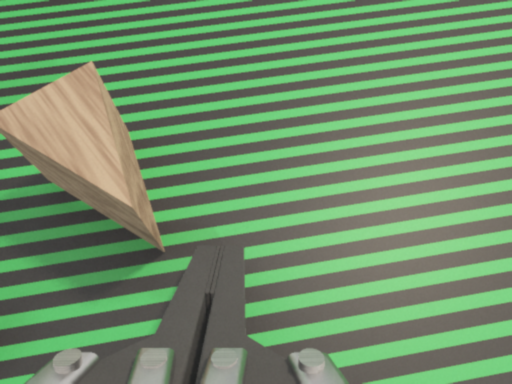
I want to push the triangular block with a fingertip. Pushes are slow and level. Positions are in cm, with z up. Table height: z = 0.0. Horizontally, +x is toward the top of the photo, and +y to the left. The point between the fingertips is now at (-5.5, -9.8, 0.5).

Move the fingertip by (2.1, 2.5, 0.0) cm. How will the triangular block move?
It slides, and turns clockwise by about 20° (seen from above).

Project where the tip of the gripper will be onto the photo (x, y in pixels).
(149, 208)
